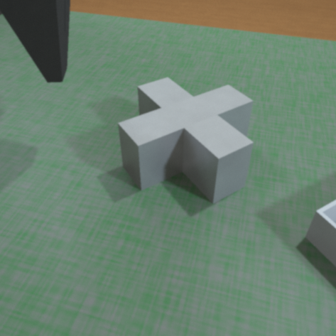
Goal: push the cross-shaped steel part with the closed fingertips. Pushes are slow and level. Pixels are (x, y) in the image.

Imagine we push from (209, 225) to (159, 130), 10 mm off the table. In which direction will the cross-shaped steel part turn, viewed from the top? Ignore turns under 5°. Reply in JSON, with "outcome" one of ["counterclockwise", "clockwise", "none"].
{"outcome": "clockwise"}
